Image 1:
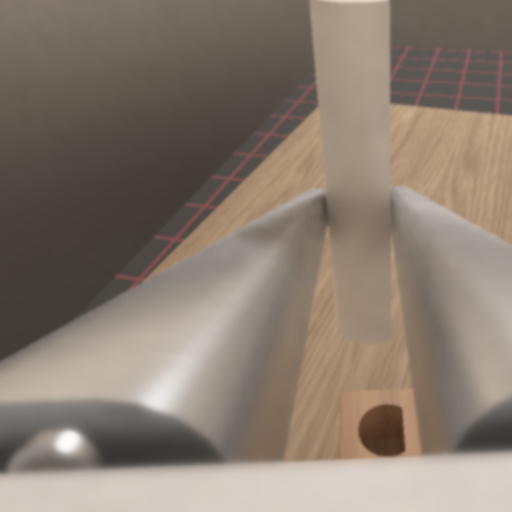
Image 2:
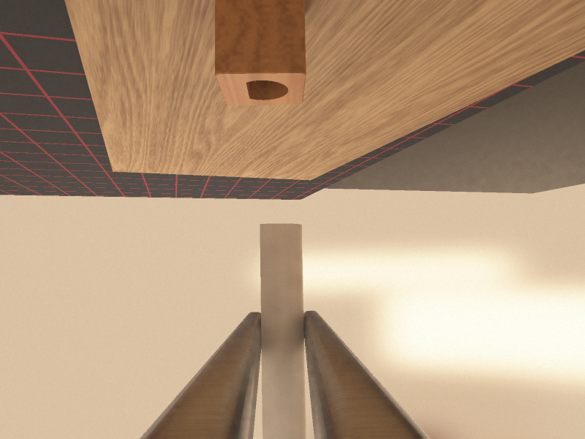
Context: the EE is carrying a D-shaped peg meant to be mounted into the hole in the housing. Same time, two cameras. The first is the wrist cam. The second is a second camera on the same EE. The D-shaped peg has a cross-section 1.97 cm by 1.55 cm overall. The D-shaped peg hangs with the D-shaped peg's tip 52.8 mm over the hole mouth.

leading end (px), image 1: (370, 318)
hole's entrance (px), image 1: (387, 429)
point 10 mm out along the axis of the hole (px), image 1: (386, 410)
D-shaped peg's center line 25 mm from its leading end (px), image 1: (368, 249)
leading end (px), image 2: (275, 225)
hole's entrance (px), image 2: (262, 90)
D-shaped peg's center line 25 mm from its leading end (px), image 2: (276, 292)
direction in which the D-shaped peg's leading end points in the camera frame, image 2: [-0.02, -1.00, 0.09]
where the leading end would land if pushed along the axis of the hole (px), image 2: (273, 90)
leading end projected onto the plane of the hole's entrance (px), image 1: (374, 430)

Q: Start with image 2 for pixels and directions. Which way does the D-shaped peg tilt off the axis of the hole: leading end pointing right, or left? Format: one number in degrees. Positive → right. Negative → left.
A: 0

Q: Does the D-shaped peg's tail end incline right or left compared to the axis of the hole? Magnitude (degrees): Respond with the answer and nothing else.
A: 0°

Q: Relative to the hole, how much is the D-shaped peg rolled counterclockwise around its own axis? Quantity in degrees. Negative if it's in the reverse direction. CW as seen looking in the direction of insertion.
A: 0

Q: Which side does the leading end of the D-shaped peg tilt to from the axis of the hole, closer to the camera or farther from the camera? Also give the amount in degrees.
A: 0°
